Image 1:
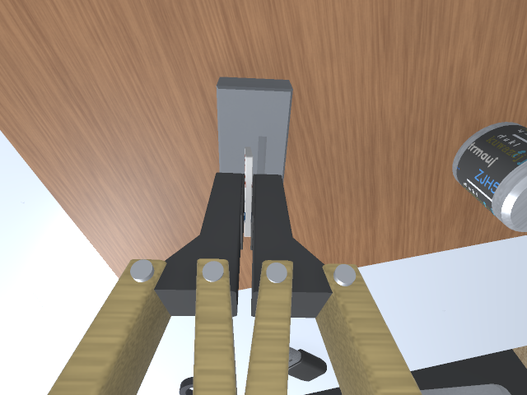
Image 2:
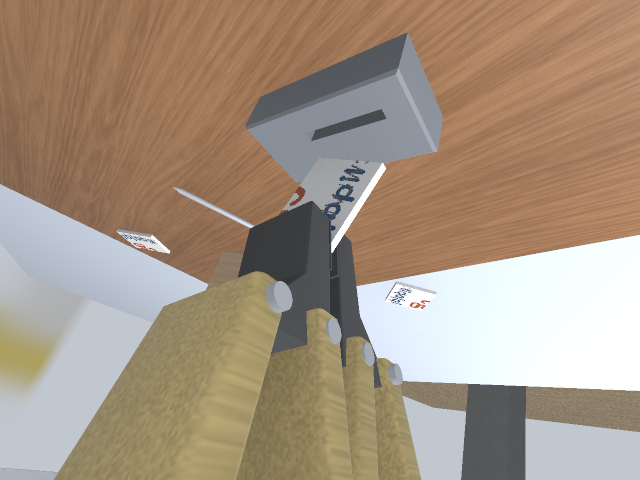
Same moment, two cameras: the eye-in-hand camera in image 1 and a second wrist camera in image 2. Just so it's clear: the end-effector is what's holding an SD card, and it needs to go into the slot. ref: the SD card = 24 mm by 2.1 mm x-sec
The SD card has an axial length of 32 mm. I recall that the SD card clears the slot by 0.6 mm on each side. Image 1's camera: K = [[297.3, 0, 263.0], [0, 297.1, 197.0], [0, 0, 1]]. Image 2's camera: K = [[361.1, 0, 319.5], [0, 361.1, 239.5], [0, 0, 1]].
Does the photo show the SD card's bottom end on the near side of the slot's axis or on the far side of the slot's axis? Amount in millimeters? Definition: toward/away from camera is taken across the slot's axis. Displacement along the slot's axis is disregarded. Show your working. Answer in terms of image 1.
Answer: Image 1: leading end at (247, 177), slot at (261, 164)
Image 2: leading end at (350, 161), slot at (343, 126)
Let g be the gap along the axis, d the offset away from image 1's camera, and s the offset to the right in image 1
s ≈ -5.8 mm
In image 1 it looks 4.7 mm out along the axis: 0.47 g + 0.88 d + 0.04 s = 4.7
In image 2 it looks 8.1 mm out along the axis: 0.71 g - 0.52 d - 0.48 s = 8.1
Solving: g = 8.3 mm, d = 1.2 mm
=> 1.2 mm to the far side

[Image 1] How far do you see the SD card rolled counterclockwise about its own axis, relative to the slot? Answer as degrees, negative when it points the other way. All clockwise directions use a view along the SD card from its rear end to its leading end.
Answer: 0

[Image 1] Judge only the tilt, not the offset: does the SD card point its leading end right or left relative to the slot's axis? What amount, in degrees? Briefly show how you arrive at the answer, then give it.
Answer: Leading end at (247, 177)
30 mm back along its center line: (248, 196)
If it were straight, that would be at (246, 226)
The difference has a component of 3.2 px right
At about 3.29 px/mm, that's 3.2 / 3.29 = 1.0 mm
Its rear end leans asin(1.0 / 30) = 2° that way, so its leading end points left
=> 2° left

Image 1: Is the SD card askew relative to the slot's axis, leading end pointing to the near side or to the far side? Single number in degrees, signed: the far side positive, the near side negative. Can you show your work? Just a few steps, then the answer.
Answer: If it were straight, the SD card would be seen about 31° from end-on
It's seen about 11° from end-on
Its rear end leans 31 - 11 = 20° to the near side, so its leading end points to the far side
=> 20
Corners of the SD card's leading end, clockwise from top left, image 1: (245, 146), (250, 147), (249, 206), (244, 206)
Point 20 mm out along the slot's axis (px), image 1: (262, 191)
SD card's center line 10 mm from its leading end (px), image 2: (331, 190)
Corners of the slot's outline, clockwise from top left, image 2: (304, 133), (381, 109), (386, 118), (310, 141)
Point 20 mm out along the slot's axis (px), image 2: (324, 182)
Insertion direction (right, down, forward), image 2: [0.27, -0.85, 0.46]
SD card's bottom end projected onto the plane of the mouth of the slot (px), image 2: (357, 139)
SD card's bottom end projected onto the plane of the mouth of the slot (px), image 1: (247, 167)
